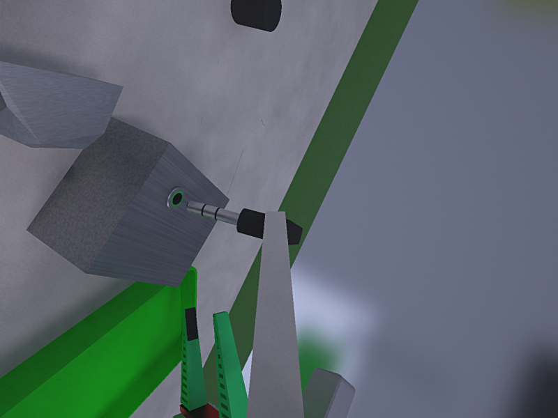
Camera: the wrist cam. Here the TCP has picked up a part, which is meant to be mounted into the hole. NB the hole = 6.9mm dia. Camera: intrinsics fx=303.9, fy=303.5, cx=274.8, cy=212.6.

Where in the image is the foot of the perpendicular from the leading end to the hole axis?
[189, 205]

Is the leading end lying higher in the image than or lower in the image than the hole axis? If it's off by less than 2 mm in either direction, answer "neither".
neither

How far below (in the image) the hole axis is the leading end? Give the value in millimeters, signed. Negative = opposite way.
1

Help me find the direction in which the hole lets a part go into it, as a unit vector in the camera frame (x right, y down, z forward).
[-0.85, -0.40, 0.33]

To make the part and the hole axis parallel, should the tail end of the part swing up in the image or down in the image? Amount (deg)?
Down, 11.3 deg

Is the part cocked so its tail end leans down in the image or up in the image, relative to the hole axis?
Up

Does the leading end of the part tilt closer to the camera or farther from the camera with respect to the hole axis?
Closer

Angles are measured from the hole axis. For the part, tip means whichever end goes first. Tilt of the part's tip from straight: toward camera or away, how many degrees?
Toward, 6.0°

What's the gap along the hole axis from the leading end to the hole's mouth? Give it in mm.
9 mm

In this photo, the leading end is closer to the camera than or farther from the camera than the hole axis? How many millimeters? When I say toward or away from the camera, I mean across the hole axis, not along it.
0 mm

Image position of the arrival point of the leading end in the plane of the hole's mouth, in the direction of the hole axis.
[176, 199]

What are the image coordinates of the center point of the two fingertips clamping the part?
[275, 224]

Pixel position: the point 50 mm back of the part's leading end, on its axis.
[279, 230]

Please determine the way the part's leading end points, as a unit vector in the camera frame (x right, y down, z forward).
[-0.95, -0.25, 0.21]

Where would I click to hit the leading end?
[188, 205]

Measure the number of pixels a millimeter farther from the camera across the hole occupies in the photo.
1.2

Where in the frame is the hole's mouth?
[177, 198]
